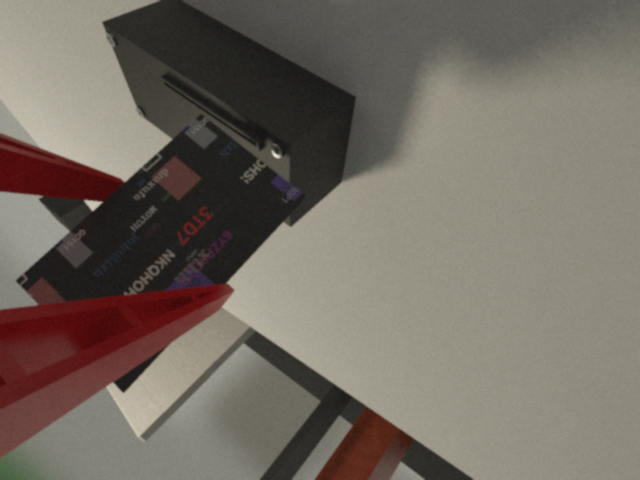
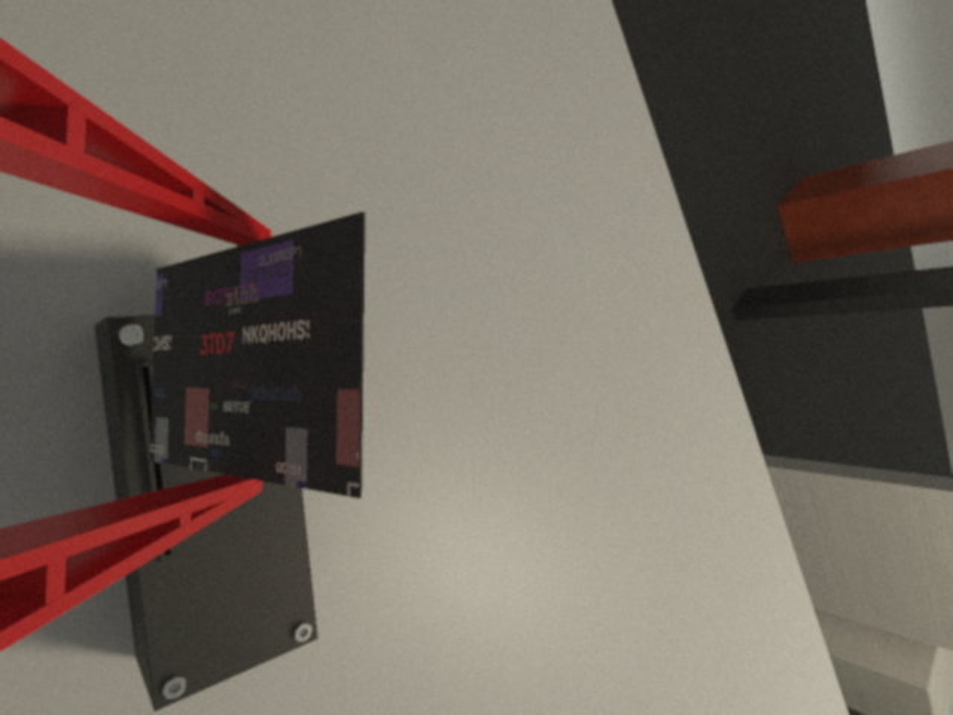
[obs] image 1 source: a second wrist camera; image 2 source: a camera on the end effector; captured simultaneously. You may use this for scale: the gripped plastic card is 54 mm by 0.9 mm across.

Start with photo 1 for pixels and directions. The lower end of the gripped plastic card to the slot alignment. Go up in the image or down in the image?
Up
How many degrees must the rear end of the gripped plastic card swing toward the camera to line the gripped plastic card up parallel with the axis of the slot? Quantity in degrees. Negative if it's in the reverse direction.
11
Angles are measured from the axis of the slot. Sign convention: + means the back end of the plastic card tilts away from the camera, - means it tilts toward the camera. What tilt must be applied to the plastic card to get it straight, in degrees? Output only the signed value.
-11
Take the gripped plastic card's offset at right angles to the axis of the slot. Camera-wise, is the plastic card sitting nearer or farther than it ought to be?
nearer
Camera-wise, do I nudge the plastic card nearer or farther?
farther
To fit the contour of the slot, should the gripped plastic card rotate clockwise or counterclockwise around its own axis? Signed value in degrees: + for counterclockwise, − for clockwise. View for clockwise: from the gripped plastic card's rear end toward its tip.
8
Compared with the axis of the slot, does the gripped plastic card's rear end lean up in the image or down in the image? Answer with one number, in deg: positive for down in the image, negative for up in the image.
10
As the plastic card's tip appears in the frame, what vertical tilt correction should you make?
Tip tilted down
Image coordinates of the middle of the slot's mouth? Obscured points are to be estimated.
[207, 112]
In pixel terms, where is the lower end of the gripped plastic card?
[252, 153]
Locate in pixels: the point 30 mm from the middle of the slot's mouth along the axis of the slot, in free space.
[142, 149]
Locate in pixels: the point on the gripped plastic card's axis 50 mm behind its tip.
[151, 251]
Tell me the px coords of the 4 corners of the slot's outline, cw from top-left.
[164, 81], [254, 142], [255, 146], [165, 85]
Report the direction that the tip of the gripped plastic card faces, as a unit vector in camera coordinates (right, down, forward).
[0.64, -0.73, 0.23]
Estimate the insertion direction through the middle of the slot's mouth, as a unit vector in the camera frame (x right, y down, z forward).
[0.64, -0.61, 0.46]
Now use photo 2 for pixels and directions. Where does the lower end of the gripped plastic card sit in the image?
[154, 363]
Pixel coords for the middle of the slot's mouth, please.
[156, 461]
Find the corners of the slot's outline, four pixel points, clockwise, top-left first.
[142, 368], [149, 368], [171, 552], [164, 554]
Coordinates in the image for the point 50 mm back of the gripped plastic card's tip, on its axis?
[254, 358]
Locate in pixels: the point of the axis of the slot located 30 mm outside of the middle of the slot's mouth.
[178, 478]
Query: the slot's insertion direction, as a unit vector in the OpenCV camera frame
[-0.63, 0.01, 0.78]
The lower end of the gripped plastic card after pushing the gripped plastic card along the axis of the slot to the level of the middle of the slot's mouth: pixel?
[153, 363]
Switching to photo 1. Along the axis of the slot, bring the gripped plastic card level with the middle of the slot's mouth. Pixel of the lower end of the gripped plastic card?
[257, 149]
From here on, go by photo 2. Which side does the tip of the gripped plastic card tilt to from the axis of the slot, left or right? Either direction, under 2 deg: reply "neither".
Left
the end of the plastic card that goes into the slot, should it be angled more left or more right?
right
